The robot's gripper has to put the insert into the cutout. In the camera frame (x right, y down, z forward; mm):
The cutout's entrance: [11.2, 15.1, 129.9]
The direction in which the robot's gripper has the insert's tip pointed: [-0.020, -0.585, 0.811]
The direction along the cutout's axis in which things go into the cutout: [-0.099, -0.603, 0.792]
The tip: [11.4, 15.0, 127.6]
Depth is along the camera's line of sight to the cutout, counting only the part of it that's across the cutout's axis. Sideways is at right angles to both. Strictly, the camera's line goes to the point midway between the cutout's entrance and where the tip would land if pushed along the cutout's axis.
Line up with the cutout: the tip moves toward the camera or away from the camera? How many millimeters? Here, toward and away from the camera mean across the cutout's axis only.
1.5 mm away
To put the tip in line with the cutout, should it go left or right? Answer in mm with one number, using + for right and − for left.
-0.3
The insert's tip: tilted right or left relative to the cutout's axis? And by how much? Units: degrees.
4 deg right
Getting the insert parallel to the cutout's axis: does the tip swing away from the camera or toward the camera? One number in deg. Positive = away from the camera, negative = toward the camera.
-2
